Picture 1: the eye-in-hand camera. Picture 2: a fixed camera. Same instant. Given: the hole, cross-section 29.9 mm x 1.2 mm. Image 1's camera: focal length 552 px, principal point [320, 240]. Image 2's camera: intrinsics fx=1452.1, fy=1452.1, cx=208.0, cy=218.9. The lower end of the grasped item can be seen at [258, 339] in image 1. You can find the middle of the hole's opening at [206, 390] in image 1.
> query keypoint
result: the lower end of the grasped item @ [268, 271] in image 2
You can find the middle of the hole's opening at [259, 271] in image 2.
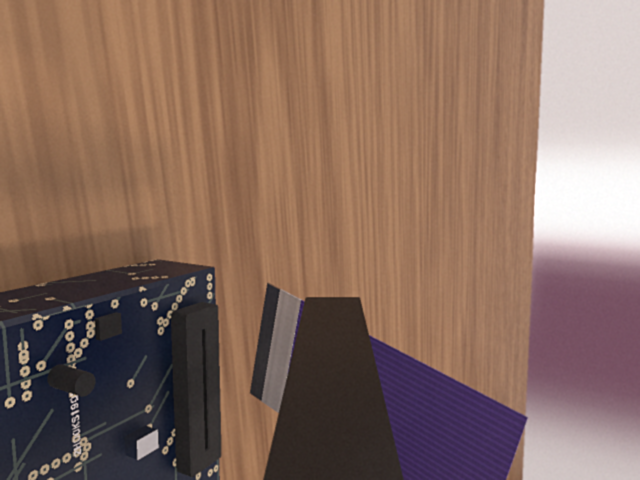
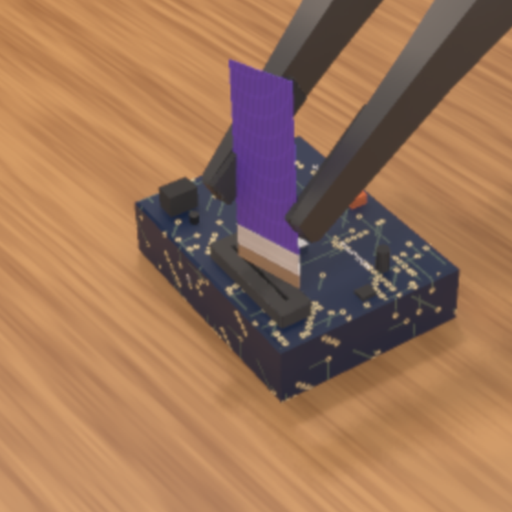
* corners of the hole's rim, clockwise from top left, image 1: [202, 331], [206, 329], [209, 447], [205, 449]
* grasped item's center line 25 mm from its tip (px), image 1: [344, 391]
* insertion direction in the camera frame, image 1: [-0.87, -0.08, 0.49]
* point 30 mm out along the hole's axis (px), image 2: [256, 191]
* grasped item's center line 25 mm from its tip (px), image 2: [265, 189]
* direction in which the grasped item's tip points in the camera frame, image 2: [0.06, 0.92, 0.39]
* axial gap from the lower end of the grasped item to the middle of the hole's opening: 11.9 mm
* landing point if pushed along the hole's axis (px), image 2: [269, 302]
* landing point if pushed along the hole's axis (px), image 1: [218, 331]
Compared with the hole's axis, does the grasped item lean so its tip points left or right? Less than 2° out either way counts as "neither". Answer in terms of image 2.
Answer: neither
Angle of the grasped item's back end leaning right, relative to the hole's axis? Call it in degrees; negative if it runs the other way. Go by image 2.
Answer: -1
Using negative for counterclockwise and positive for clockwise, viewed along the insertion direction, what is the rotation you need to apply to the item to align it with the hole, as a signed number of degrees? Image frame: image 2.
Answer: +3°
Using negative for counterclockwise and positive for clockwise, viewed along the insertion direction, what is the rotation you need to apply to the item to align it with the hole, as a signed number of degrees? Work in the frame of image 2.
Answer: +3°
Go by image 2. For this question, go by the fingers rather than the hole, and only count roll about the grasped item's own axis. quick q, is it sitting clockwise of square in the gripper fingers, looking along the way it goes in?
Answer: yes
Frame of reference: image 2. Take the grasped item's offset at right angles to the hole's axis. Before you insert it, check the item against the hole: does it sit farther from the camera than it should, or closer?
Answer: Closer
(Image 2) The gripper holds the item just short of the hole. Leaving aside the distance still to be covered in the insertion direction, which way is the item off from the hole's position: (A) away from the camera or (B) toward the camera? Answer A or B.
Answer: B
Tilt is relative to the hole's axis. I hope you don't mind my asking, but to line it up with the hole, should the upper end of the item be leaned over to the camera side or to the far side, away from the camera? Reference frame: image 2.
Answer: Camera side
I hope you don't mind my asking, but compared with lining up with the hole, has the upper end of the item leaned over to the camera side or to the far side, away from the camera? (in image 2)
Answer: Far side
